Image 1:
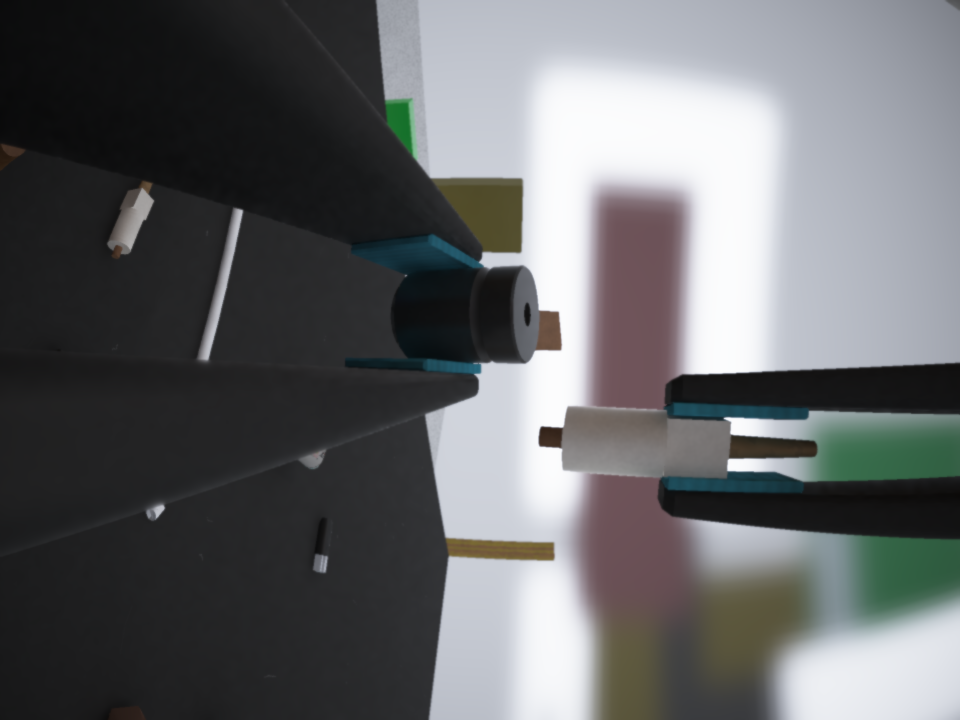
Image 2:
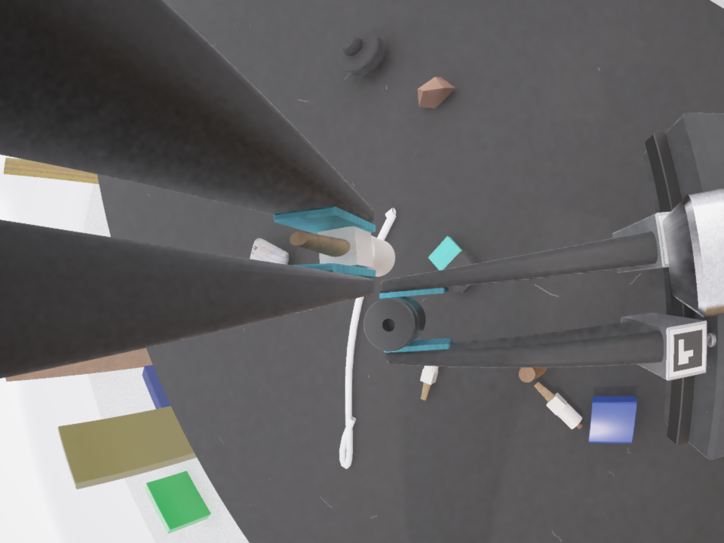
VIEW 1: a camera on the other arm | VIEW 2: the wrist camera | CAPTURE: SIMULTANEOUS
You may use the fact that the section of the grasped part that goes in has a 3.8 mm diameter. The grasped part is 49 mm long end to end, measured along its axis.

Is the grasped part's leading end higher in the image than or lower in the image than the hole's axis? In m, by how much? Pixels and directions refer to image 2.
Higher, 0.021 m
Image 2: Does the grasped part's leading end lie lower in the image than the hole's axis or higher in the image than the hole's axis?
Higher
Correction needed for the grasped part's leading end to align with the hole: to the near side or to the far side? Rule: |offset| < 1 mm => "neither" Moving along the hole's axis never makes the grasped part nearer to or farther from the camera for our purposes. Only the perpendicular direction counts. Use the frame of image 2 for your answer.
neither
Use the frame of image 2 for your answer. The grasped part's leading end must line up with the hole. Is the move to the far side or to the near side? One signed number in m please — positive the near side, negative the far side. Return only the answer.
0.000
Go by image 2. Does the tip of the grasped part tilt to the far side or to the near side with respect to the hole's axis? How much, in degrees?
Near side, 4 degrees
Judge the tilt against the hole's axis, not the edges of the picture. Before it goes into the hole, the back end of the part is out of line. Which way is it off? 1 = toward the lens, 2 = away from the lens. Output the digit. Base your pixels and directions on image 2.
2
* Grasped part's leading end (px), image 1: [539, 436]
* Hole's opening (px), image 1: [527, 314]
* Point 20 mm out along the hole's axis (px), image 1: [640, 313]
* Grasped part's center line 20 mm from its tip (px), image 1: [655, 443]
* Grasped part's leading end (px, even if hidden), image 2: [382, 259]
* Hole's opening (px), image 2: [388, 325]
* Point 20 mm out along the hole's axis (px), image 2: [369, 332]
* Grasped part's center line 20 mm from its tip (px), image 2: [357, 252]
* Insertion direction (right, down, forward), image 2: [0.32, 0.03, 0.95]
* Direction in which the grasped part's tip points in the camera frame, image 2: [0.39, 0.05, 0.92]
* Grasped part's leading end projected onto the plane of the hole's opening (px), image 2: [385, 259]
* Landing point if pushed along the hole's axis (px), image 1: [523, 435]
